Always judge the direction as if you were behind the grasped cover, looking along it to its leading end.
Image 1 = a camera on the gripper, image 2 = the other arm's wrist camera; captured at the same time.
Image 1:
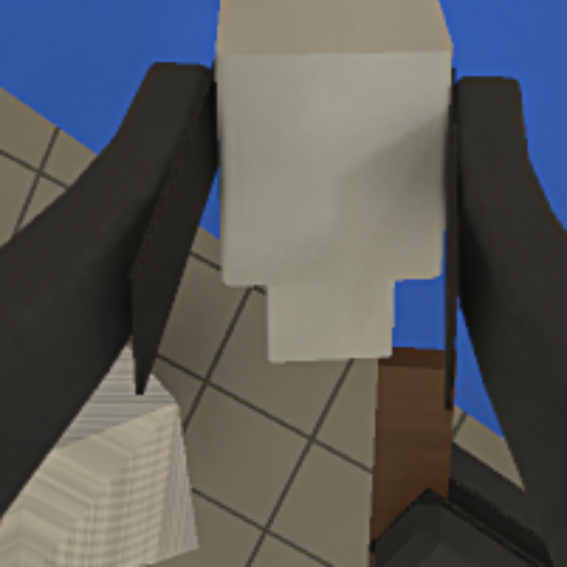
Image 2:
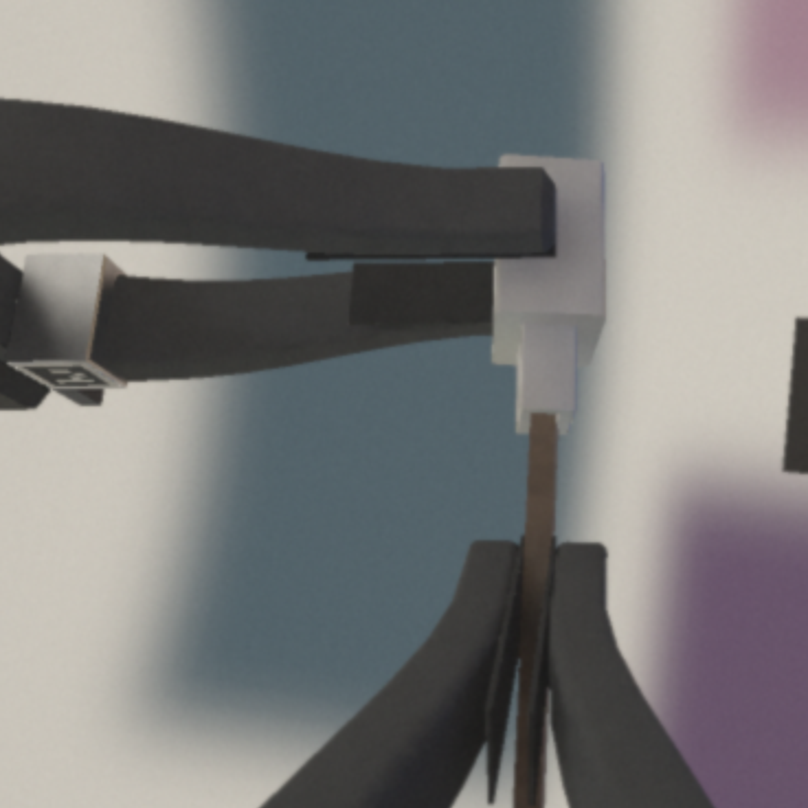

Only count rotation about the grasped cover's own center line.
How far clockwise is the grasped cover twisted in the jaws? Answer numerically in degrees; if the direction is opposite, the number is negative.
-8
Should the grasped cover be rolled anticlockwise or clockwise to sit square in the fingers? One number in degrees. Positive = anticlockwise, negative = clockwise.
-8
